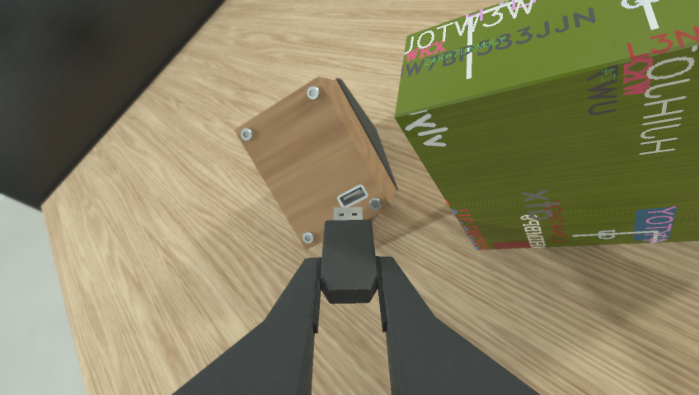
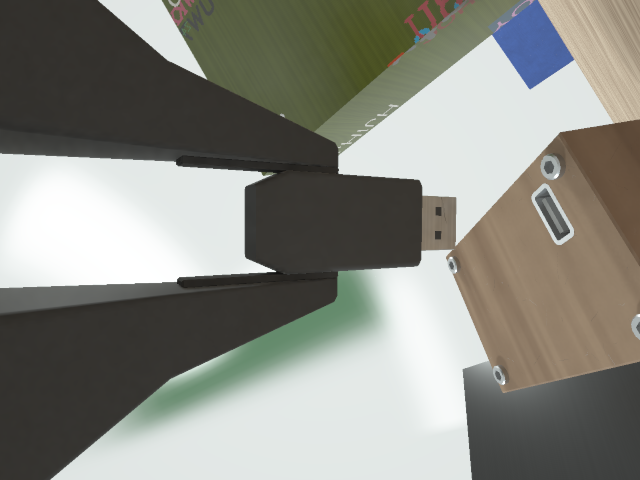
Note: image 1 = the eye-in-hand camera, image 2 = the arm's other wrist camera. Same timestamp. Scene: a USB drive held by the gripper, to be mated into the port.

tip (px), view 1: (347, 211)
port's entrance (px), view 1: (352, 196)
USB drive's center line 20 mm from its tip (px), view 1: (348, 240)
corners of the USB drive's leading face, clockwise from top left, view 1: (333, 207), (362, 206), (362, 215), (333, 216)
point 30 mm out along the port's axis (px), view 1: (340, 214)
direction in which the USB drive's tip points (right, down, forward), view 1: [-0.01, -0.52, 0.86]
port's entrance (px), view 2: (551, 214)
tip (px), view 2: (449, 223)
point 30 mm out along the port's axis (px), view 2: (441, 237)
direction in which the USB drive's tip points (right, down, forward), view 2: [0.88, -0.02, 0.48]
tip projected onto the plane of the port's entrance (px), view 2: (548, 203)
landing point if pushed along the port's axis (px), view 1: (357, 195)
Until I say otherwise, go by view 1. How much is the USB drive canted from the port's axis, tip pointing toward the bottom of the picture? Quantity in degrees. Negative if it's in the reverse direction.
-16.4
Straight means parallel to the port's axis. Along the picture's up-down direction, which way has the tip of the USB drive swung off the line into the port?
Upward
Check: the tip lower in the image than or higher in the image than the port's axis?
higher
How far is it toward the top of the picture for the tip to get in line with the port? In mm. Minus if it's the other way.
-0.6
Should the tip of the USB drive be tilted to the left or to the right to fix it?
The tip should be tilted to the right.
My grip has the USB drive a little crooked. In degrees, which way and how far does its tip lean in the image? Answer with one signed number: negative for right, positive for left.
10.5°
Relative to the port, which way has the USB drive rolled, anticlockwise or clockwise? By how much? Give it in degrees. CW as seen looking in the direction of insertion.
30.4 degrees clockwise
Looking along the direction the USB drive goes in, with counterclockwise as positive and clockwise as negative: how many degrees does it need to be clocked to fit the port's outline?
30.4°
